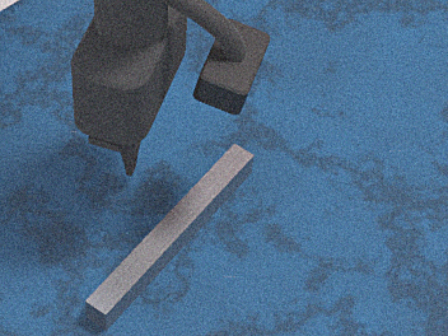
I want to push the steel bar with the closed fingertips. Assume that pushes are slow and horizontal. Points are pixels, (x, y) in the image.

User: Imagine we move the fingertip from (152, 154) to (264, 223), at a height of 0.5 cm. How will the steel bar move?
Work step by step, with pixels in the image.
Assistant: In the image, it goes mostly right.
The center of mass is at (172, 233). Projected to the push's height, it's at (172, 238).
The push's line passes above the center of mass.
Pushing right, above the center of mass, turns it clockwise.
Answer: It slides, and turns clockwise by about 35° (seen from above).
